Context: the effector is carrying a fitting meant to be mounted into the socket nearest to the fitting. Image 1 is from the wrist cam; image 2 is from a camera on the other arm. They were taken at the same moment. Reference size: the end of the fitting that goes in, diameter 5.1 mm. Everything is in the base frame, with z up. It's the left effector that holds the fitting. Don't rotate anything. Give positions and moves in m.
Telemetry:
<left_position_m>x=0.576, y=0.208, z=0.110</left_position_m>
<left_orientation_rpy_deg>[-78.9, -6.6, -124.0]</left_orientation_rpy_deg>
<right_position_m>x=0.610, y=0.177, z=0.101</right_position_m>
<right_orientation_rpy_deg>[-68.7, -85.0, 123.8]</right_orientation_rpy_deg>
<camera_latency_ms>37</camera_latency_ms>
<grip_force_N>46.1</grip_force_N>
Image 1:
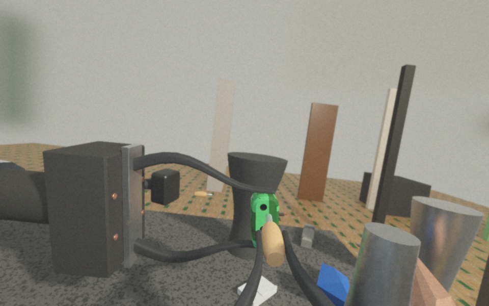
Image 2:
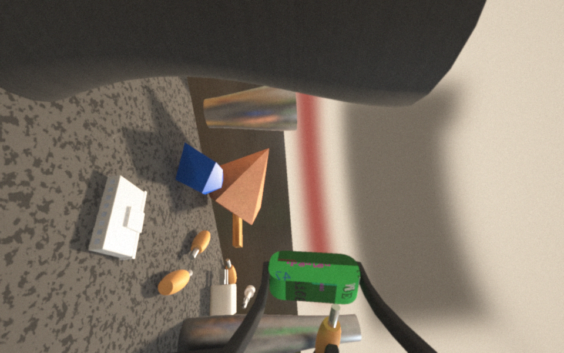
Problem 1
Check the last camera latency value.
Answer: 37 ms

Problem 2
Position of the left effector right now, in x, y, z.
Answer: x=0.576, y=0.208, z=0.110

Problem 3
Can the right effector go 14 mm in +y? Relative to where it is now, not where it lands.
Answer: x=0.000, y=0.014, z=0.000
